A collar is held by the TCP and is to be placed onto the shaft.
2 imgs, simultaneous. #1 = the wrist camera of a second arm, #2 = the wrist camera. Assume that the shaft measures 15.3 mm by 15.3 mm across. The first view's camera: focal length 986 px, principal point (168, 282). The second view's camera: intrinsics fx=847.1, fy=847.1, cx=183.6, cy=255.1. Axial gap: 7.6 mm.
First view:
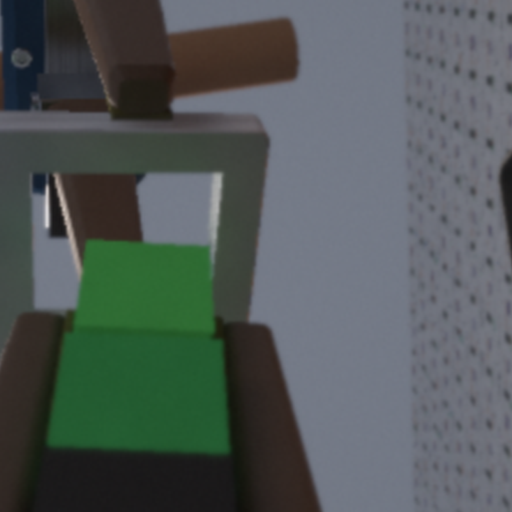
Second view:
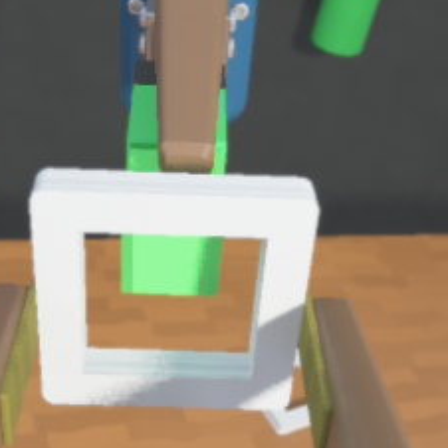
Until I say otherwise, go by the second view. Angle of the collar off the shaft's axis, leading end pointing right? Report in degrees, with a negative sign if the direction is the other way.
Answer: -1

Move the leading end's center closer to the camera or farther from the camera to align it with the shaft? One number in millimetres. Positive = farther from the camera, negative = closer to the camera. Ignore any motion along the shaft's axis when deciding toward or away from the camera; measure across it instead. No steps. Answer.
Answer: +3

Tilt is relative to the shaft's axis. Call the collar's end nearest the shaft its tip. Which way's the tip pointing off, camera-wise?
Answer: Away from the camera.

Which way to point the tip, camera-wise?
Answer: Toward the camera.

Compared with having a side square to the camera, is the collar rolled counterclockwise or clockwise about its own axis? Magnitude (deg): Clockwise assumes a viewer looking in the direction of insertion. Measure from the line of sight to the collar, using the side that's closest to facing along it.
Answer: 1° clockwise

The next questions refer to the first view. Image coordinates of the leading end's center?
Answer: (124, 255)

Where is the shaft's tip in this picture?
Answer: (146, 286)

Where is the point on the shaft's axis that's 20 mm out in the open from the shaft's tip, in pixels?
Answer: (149, 212)

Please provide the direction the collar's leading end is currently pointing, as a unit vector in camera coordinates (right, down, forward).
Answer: [0.11, 0.53, -0.84]

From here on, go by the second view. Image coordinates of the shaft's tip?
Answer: (171, 265)

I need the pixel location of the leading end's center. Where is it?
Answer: (170, 284)

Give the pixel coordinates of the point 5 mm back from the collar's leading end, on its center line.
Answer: (170, 305)

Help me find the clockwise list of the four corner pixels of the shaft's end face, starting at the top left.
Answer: (132, 234), (212, 238), (207, 295), (132, 292)

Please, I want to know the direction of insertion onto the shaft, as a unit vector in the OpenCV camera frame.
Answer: [0.02, -0.65, 0.76]

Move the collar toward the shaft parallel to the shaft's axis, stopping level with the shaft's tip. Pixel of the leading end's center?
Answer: (172, 250)

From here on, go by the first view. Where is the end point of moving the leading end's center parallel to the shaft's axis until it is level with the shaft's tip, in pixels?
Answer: (122, 285)

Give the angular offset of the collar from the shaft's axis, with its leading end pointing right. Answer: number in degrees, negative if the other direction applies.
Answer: +7

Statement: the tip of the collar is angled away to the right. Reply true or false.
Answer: true
